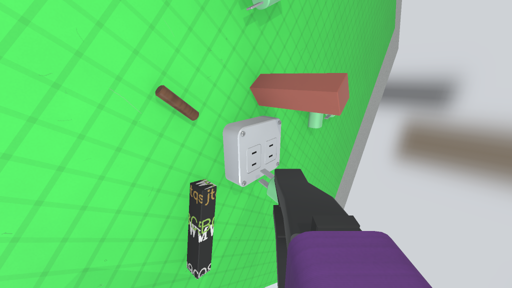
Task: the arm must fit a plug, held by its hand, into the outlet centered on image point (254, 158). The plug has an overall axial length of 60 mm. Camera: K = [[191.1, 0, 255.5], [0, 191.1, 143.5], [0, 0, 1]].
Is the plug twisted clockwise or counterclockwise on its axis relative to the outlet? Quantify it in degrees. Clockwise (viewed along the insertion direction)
Unclear from this view: probably between 8° clockwise and 20° counterclockwise. I'd look again from closer, or from another side.

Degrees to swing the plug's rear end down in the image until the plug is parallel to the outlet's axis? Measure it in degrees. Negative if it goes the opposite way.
-12

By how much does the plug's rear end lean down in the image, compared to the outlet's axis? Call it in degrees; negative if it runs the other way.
12

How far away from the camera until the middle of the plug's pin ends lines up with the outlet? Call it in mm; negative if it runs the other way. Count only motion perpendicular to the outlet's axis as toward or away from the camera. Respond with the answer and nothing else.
-9.0

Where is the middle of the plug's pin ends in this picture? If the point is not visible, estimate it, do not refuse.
(261, 174)

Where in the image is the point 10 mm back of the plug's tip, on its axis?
(268, 180)

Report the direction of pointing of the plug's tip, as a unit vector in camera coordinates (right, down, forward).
[-0.67, -0.42, 0.61]

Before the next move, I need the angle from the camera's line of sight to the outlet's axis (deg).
53

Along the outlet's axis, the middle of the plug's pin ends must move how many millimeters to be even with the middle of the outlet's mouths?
9.2 mm

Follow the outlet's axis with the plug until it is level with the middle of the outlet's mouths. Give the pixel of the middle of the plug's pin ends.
(254, 172)
